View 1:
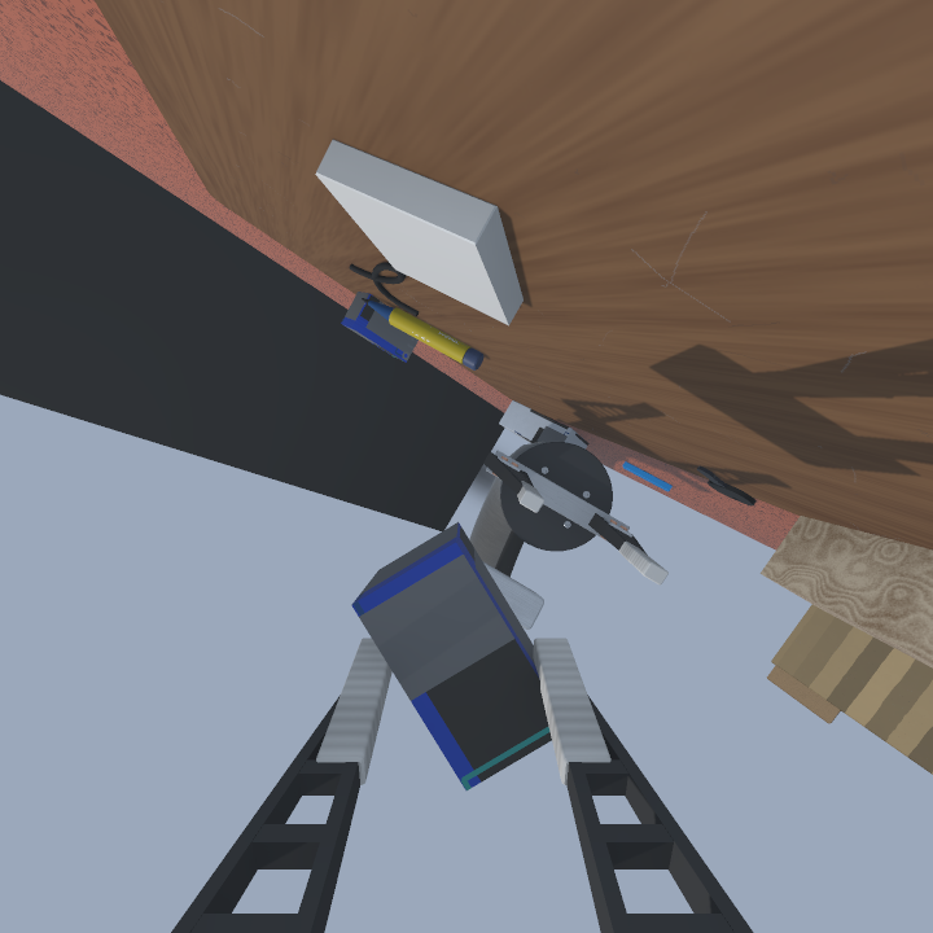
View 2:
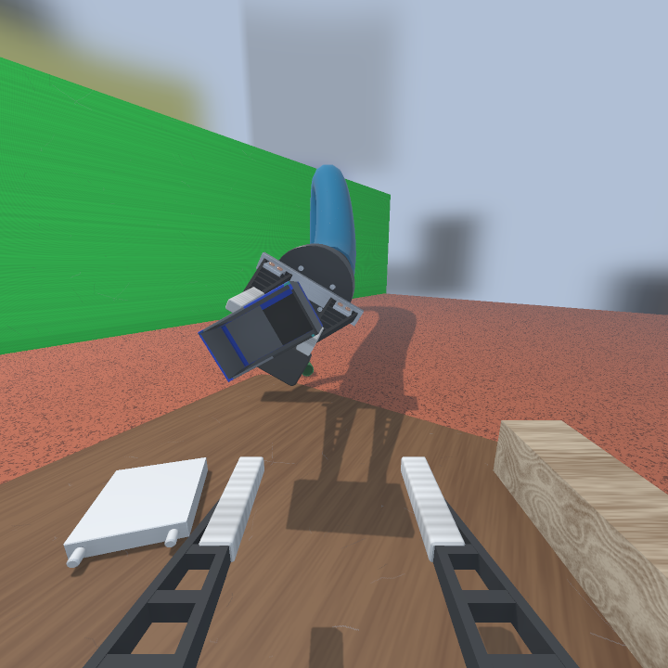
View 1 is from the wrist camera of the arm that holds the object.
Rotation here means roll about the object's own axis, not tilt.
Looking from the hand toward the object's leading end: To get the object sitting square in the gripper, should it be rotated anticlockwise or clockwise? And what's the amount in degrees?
Clockwise, 31 degrees
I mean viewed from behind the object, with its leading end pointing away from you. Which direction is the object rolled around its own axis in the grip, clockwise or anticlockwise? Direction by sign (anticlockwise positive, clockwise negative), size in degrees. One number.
+31
